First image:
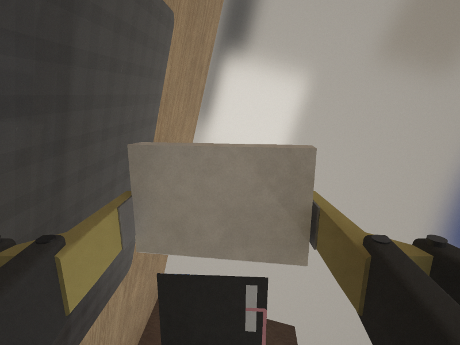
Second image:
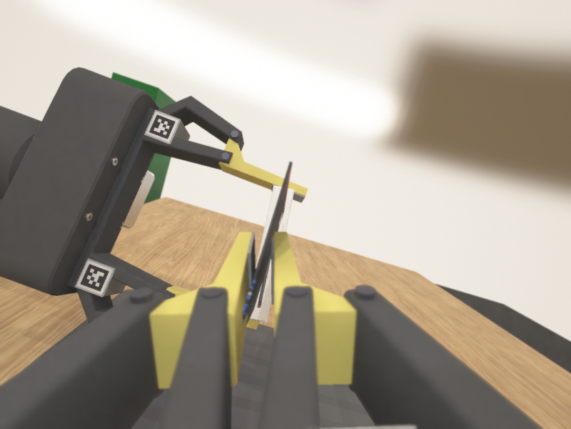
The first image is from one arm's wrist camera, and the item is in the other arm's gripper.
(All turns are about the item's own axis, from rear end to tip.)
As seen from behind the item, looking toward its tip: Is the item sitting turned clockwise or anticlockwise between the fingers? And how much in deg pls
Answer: clockwise, 18 deg
